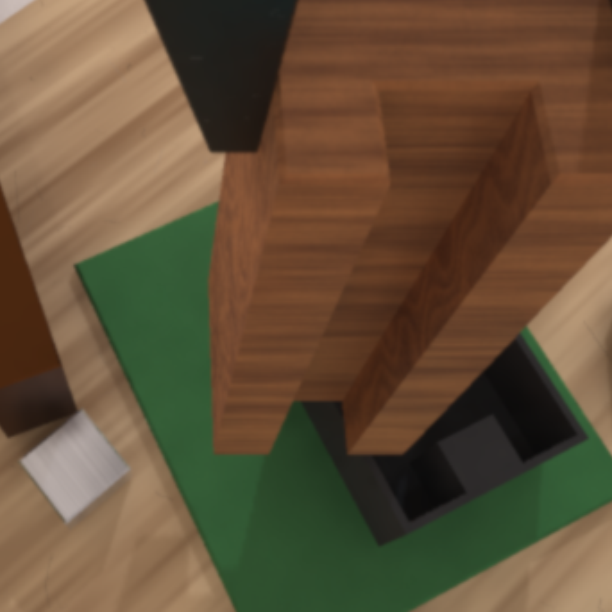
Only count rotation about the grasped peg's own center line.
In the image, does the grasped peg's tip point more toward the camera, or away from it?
Away
